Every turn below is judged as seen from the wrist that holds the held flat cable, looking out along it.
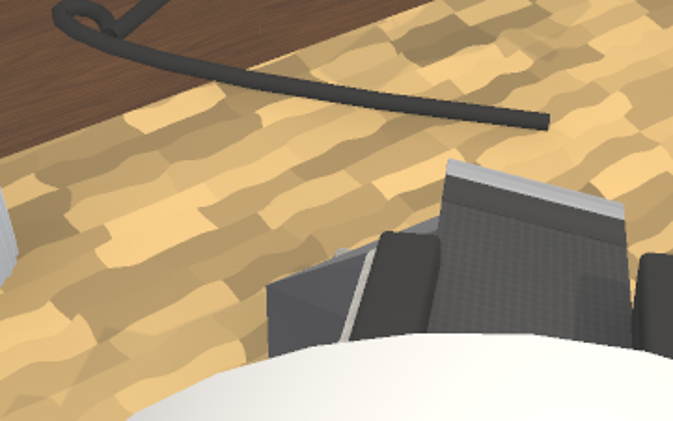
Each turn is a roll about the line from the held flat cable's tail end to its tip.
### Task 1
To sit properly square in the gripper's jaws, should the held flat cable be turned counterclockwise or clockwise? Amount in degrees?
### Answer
Counterclockwise, 13°

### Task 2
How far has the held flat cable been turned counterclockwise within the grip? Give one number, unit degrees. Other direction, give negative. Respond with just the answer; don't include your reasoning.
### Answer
-13
